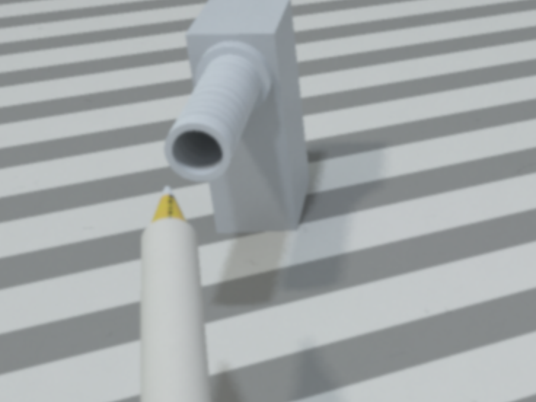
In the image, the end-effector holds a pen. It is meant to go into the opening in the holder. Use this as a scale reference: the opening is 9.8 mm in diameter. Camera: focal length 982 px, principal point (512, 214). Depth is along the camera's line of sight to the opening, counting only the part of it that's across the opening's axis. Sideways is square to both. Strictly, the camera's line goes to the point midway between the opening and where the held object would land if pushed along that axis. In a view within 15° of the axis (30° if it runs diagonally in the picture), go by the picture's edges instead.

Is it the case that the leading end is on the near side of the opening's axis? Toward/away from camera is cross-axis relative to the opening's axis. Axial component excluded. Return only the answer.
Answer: Yes
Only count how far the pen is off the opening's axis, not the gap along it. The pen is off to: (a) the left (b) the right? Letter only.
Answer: a
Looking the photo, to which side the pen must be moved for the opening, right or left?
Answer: Right
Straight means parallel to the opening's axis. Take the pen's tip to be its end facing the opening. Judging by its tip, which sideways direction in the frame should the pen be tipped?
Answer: Right
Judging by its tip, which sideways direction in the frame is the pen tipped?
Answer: Left
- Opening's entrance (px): (197, 152)
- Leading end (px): (167, 188)
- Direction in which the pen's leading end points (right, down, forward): [-0.30, -0.51, 0.81]
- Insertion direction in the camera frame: [-0.07, -0.48, 0.87]
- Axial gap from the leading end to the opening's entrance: 22 mm
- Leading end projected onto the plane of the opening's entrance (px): (193, 136)
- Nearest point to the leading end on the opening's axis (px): (171, 205)
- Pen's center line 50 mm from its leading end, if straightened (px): (77, 362)
